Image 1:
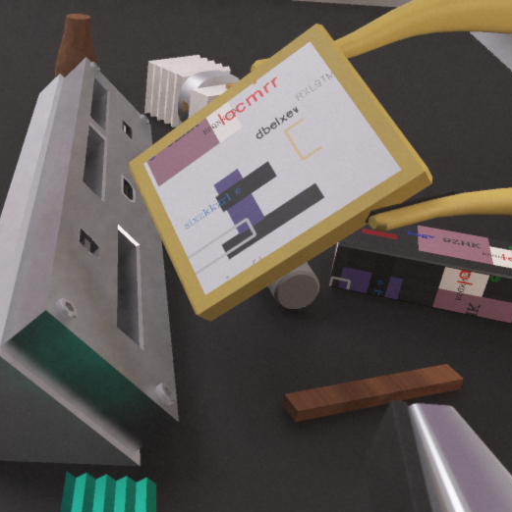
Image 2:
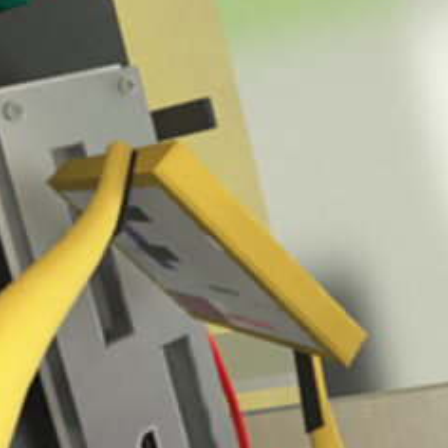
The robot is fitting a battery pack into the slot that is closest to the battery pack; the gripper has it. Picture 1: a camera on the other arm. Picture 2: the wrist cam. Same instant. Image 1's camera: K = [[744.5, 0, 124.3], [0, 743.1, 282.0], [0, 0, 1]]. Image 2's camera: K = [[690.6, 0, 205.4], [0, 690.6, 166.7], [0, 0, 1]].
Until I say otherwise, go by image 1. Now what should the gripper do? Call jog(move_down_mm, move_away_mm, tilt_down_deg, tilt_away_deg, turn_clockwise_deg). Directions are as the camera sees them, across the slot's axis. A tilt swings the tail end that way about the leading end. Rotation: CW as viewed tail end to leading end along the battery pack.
jog(3.0, 1.4, -4, -1, 32)

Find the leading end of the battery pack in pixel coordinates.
[165, 239]

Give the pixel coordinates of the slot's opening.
[129, 280]

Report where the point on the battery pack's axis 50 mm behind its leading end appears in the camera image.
[315, 136]

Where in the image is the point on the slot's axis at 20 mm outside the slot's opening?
[180, 240]

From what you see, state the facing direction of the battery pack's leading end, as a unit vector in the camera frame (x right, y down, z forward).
[-0.78, 0.53, 0.33]

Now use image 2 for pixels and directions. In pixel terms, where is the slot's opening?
[93, 244]

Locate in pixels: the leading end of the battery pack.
[130, 242]

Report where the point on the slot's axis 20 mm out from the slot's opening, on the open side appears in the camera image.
[124, 247]

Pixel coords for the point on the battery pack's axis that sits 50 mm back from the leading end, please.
[224, 254]

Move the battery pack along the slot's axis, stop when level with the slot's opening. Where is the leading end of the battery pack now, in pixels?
[103, 240]

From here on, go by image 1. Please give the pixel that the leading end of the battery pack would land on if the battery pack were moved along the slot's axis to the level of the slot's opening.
[122, 274]

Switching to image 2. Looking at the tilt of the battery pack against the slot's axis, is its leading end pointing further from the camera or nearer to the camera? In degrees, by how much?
Further, 4.2 deg

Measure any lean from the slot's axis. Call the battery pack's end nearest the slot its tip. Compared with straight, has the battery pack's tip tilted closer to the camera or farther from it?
Farther from the camera.
